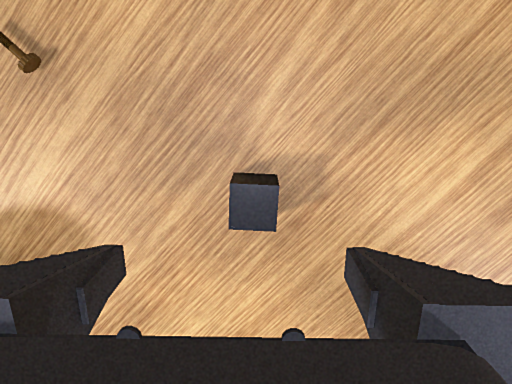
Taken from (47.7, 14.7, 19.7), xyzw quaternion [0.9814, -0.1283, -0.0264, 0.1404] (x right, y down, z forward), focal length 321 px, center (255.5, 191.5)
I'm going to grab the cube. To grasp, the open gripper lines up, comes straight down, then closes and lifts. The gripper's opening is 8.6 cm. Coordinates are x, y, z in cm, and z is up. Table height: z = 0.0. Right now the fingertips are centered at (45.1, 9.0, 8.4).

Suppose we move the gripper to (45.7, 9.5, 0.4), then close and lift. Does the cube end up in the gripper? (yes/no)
yes
